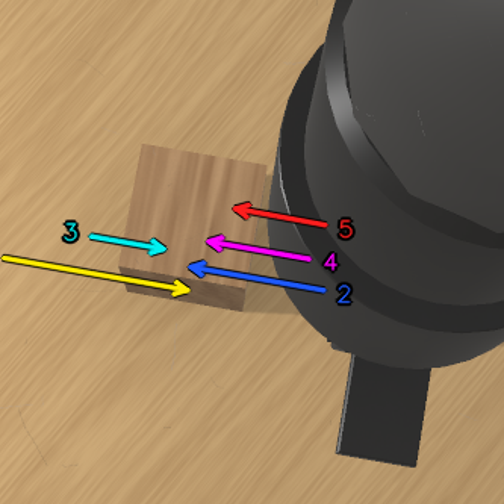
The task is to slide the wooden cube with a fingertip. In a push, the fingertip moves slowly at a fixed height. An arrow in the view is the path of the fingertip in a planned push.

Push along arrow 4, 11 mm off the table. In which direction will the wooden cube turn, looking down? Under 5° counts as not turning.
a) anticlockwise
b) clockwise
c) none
c
